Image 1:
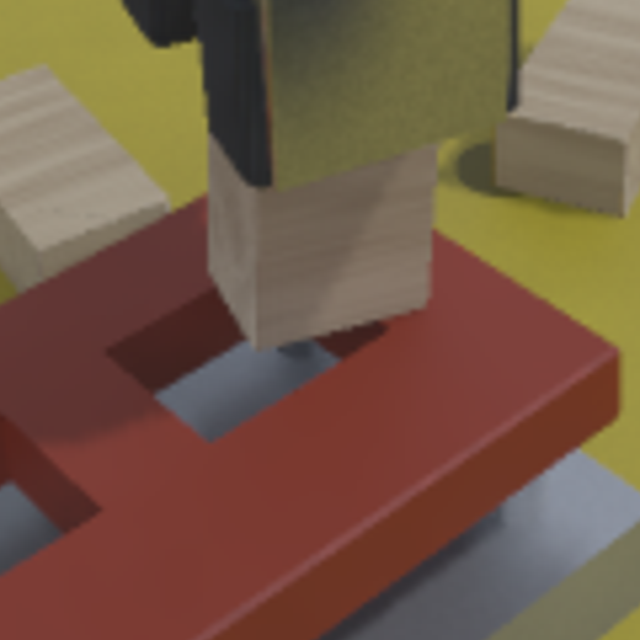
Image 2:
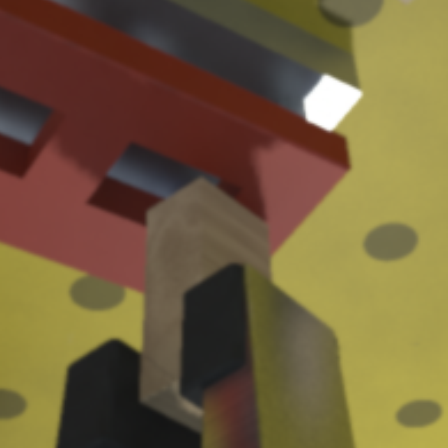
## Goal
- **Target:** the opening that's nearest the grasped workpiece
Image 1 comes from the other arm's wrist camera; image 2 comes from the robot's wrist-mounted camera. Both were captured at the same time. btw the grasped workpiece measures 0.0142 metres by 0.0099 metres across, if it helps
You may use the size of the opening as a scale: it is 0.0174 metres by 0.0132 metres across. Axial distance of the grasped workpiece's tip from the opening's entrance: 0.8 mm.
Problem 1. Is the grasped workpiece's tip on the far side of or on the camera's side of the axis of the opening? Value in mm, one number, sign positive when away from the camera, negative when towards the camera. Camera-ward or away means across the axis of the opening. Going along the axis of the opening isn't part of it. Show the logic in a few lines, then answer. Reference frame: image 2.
Image 2: tip at (208, 217), opening at (164, 195)
Image 1: tip at (316, 290), opening at (246, 340)
Let g be the gap along the axis, d the offset away from image 2's camera, and s the offset to the right in image 2
s ≈ 6.2 mm
In image 2 it looks 2.8 mm out along the axis: 0.7 g + 0.71 d - 0.02 s = 2.8
In image 1 it looks 3.3 mm out along the axis: 0.75 g - 0.28 d + 0.59 s = 3.3
Solving: g = 0.8 mm, d = 3.4 mm
Final answer: 3.4
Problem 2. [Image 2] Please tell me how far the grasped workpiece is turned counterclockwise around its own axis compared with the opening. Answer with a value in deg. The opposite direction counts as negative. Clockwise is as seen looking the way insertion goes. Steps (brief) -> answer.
Across its tip, its midline runs from (182, 233) to (235, 200)
Matched to the opening, that would run from (190, 237) to (227, 196)
So it's rolled about 17° clockwise
Final answer: -17
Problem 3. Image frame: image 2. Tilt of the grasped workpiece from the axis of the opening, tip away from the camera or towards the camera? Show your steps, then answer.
Tip at (208, 217)
10 mm back along its center line: (209, 275)
If it were straight, that would be at (208, 271)
The difference has a component of 3.5 px away from the camera
At about 5.1 px/mm, that's 3.5 / 5.1 = 0.7 mm
Its back end leans asin(0.7 / 10) = 4° that way, so its tip points towards the camera
Final answer: towards
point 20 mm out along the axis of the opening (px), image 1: (229, 122)
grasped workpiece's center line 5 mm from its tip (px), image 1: (318, 238)
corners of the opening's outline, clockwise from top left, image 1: (102, 351), (278, 249), (390, 330), (210, 443)
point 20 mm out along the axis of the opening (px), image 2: (157, 310)
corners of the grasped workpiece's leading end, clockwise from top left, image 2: (147, 209), (201, 175), (268, 224), (215, 255)
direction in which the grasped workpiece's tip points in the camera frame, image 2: [-0.11, -0.63, 0.77]
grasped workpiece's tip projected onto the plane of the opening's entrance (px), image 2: (208, 213)
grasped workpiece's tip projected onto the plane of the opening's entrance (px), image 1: (317, 297)
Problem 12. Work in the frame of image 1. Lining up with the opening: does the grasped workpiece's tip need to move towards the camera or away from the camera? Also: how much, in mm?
towards, 4.4 mm
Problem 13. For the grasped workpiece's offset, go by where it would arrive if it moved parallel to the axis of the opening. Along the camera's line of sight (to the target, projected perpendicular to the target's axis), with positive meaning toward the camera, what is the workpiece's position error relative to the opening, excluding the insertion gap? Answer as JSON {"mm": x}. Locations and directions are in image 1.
{"mm": -4.4}
